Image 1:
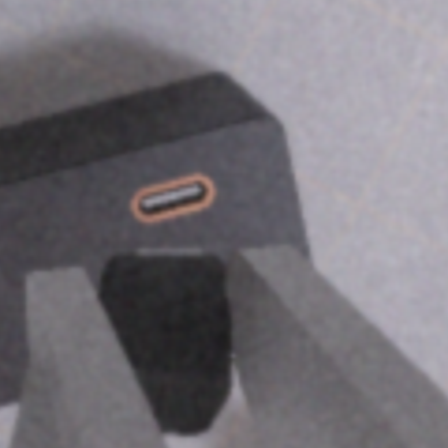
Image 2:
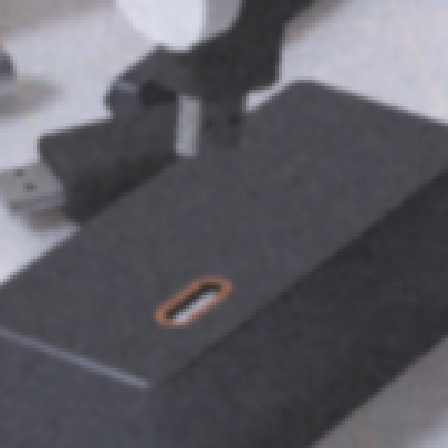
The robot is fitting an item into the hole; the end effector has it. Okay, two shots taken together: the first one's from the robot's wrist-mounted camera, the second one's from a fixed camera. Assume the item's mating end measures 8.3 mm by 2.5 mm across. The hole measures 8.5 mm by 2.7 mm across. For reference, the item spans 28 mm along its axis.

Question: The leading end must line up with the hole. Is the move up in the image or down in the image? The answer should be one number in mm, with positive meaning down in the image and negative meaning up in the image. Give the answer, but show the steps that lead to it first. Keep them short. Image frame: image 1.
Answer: Leading end at x=169, y=258, hole at x=173, y=198
Gap along the axis ≈ 16.1 mm
Pushed straight in, it lands at x=138, y=204
Its miss has a component of 5.2 px down in the image
Scale that way ≈ 8.34 px/mm
Offset = 5.2 / 8.34 = 0.6 mm
Answer: -0.6

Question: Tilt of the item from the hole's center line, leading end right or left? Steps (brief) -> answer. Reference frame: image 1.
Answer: Leading end at x=169, y=258
20 mm back along its center line: x=160, y=352
If it were straight, that would be at x=219, y=344
The difference has a component of 57.1 px left
At about 11.01 px/mm, that's 57.1 / 11.01 = 5.2 mm
Its back end leans asin(5.2 / 20) = 15° that way, so its leading end points right
Answer: Right

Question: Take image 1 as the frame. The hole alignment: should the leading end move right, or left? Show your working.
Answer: Leading end at x=169, y=258, hole at x=173, y=198
Gap along the axis ≈ 16.1 mm
Pushed straight in, it lands at x=138, y=204
Its miss has a component of 34.9 px left
Scale that way ≈ 8.44 px/mm
Offset = 34.9 / 8.44 = 4.1 mm
Answer: Right

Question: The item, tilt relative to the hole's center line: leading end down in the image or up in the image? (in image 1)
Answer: Up

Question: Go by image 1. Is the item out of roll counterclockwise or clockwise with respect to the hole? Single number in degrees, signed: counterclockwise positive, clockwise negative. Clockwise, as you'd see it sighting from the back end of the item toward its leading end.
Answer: -9

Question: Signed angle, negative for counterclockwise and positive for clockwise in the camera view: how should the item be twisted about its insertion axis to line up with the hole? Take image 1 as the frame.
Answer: -9°
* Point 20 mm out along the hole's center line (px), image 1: x=218, y=265
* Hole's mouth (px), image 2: x=193, y=301
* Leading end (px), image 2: x=209, y=149
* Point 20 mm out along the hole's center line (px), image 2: x=177, y=133
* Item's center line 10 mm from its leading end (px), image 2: x=219, y=55
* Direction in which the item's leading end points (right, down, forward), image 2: [-0.17, 0.91, 0.37]
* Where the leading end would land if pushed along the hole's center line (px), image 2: x=221, y=284
